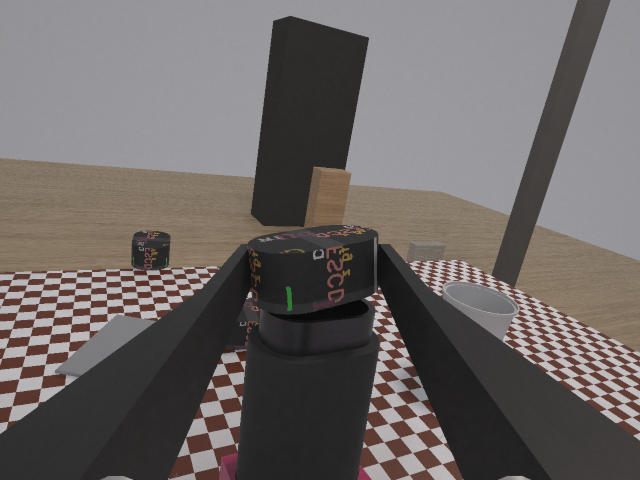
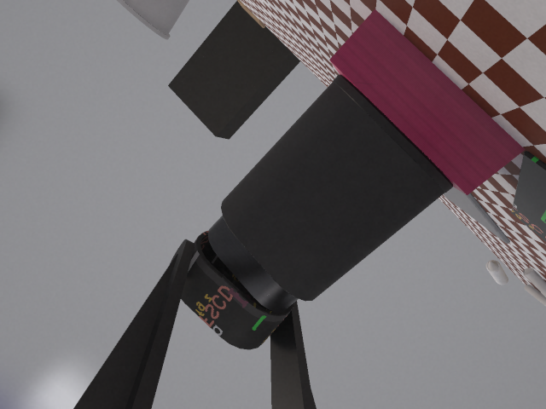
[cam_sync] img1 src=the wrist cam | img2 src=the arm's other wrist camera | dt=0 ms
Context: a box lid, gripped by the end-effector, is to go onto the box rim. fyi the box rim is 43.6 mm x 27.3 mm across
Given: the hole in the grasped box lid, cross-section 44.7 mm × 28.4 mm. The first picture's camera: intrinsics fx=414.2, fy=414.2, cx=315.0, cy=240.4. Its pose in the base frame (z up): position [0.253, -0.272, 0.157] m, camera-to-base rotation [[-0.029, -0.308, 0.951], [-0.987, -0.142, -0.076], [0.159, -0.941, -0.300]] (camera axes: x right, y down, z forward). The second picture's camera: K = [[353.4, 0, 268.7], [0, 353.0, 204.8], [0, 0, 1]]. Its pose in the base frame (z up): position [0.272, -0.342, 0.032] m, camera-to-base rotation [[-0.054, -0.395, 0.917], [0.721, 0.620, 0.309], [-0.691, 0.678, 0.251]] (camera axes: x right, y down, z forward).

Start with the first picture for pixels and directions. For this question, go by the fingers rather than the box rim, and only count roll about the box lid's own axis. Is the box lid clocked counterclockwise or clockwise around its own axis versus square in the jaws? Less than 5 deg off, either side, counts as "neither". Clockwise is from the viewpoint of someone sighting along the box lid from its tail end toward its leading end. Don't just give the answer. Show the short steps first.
Across its leading end, its midline runs from (256, 306) to (369, 279)
Square in the fingers, that would run from (252, 294) to (380, 289)
So it's rolled about 29° counterclockwise
=> Counterclockwise

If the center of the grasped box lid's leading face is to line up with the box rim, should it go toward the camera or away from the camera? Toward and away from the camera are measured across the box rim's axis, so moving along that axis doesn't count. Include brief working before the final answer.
The first picture: leading end at (316, 291), box rim at (319, 304)
The second picture: leading end at (247, 268), box rim at (250, 265)
Let g be the gap along the axis, d the offset away from the first picture's camera, and s the offset to the right in the first picture
s ≈ -1.8 mm
In the first picture it looks 4.7 mm out along the axis: 0.93 g + 0.37 d = 4.7
In the second picture it looks 1.8 mm out along the axis: 0.88 g - 0.42 d + 0.23 s = 1.8
Solving: g = 3.9 mm, d = 2.9 mm
=> Toward

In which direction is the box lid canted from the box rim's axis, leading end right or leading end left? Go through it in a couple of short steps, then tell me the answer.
Leading end at (316, 291)
20 mm back along its center line: (314, 240)
If it were straight, that would be at (323, 240)
The difference has a component of 8.7 px left
At about 2.74 px/mm, that's 8.7 / 2.74 = 3.2 mm
Its tail end leans asin(3.2 / 20) = 9° that way, so its leading end points right
=> Right

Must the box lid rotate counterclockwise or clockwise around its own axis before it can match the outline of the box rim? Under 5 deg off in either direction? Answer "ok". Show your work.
Across its leading end, its midline runs from (256, 306) to (369, 279)
Matched to the box rim, that would run from (255, 305) to (369, 279)
So it's rolled about 1° counterclockwise
=> ok

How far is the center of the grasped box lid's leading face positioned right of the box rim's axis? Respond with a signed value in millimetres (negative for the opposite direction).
-1.8

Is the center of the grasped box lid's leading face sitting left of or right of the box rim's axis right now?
Left
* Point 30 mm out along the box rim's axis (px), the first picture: (330, 225)
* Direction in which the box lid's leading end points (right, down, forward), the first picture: [0.04, 0.97, 0.24]
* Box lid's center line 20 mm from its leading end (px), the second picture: (223, 301)
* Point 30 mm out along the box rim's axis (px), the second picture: (204, 308)
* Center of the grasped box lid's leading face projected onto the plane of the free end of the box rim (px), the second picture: (253, 263)
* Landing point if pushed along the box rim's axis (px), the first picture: (315, 301)

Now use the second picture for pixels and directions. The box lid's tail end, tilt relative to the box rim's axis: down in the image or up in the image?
Down

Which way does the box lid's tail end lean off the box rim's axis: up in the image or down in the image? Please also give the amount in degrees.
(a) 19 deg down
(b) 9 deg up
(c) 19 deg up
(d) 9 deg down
d
